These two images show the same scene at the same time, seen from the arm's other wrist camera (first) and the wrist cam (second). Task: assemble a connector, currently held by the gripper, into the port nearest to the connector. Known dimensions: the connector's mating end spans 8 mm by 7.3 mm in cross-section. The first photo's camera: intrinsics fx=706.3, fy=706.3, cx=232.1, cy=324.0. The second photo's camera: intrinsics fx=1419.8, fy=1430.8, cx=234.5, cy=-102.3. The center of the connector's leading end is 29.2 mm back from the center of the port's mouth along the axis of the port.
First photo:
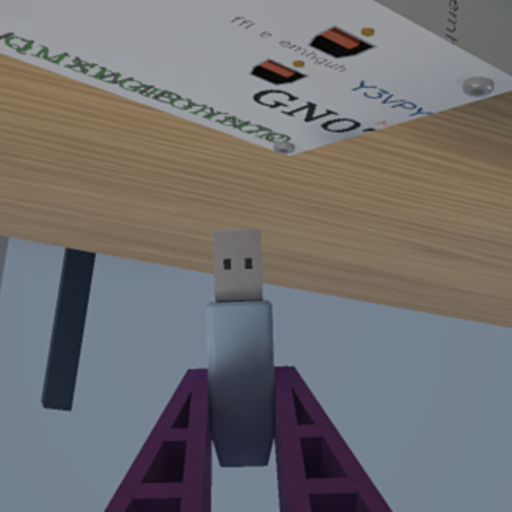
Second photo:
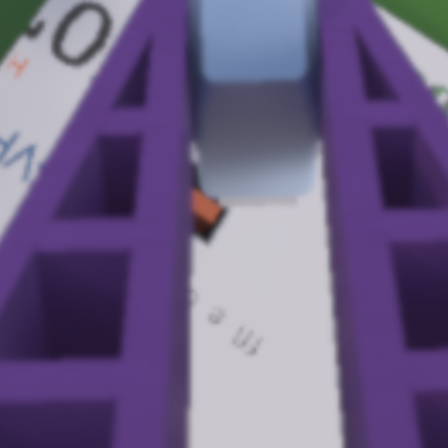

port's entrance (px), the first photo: (275, 73)
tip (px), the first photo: (236, 231)
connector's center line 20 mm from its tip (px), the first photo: (240, 347)
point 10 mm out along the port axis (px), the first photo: (268, 128)
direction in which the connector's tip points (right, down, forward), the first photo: [-0.03, -1.00, -0.05]
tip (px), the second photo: (257, 172)
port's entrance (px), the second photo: (196, 199)
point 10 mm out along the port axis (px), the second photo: (206, 185)
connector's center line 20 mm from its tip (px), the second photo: (255, 107)
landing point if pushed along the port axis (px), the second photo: (218, 216)
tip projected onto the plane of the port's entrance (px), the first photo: (260, 66)
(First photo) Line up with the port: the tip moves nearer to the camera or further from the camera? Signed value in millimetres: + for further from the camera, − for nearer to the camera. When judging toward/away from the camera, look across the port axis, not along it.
2.0
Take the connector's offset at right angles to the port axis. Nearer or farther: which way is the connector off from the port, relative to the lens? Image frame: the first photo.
Nearer
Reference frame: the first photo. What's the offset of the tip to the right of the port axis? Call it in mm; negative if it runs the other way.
-2.8
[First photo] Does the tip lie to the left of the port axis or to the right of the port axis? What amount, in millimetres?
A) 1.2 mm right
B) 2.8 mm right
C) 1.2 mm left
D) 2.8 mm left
D
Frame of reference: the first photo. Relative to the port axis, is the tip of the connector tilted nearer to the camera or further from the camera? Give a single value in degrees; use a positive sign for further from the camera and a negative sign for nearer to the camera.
-6
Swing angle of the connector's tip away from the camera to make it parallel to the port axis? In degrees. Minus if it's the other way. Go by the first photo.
6
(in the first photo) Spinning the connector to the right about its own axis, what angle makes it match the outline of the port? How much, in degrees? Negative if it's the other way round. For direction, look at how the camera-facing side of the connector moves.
33
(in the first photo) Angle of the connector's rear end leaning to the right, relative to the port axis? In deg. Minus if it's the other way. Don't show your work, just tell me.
10
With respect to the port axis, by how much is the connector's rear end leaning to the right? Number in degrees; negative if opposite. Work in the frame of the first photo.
10
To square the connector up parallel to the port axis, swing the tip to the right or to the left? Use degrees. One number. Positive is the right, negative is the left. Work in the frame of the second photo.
-10
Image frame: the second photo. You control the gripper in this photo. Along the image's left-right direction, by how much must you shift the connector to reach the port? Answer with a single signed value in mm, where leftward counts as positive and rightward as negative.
+2.8 mm
